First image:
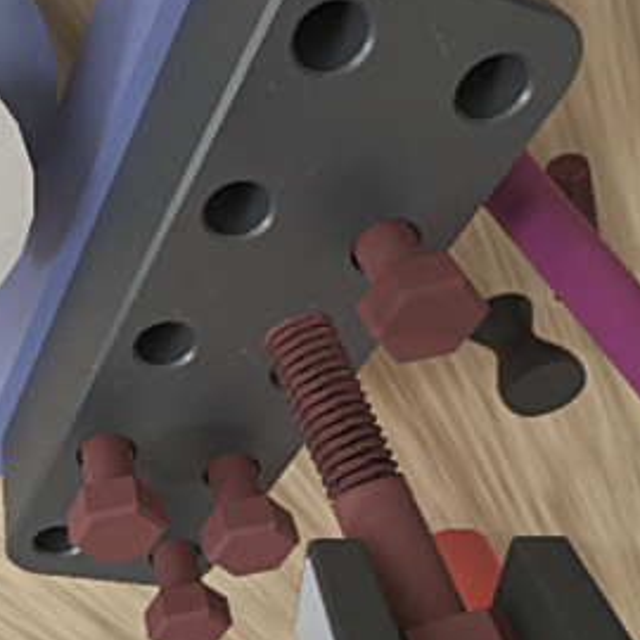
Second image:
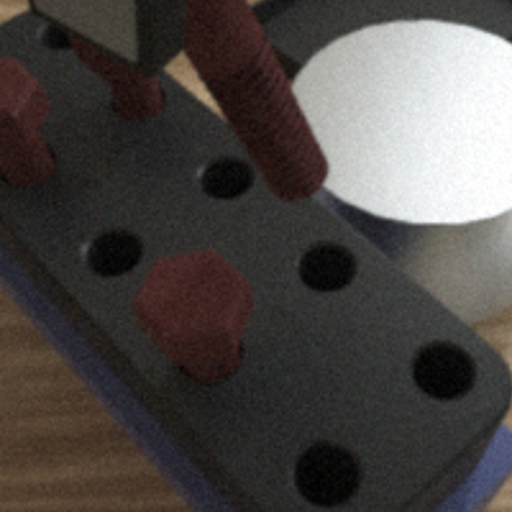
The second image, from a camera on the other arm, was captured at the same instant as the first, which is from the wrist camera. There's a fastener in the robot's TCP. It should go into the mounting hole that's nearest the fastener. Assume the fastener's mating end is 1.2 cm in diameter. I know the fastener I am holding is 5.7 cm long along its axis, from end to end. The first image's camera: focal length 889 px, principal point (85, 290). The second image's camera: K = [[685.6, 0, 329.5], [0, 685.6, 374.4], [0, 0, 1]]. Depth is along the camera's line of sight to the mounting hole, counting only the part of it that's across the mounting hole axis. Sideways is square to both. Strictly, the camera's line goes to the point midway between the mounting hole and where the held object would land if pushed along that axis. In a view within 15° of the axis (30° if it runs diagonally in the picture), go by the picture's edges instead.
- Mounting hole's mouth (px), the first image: (238, 212)
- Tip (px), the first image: (296, 330)
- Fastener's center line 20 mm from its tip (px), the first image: (345, 442)
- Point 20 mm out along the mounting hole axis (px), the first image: (266, 280)
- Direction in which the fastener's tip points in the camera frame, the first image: [-0.25, -0.83, 0.50]
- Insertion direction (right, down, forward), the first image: [-0.10, -0.64, 0.76]
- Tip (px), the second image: (300, 177)
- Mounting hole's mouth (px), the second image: (325, 266)
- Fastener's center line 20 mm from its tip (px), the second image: (252, 93)
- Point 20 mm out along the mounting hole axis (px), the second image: (325, 205)
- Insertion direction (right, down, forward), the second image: [0.00, 0.45, 0.89]
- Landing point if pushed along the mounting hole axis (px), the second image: (305, 270)
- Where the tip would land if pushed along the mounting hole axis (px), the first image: (253, 225)

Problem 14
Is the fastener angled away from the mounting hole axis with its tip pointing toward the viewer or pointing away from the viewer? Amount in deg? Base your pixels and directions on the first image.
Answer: 20° toward

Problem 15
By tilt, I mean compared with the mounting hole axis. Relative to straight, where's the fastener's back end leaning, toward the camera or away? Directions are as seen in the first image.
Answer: It's leaning away from the camera.

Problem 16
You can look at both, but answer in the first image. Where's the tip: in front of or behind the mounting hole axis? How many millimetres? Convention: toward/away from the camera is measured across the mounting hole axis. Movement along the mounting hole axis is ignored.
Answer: 4.4 mm behind
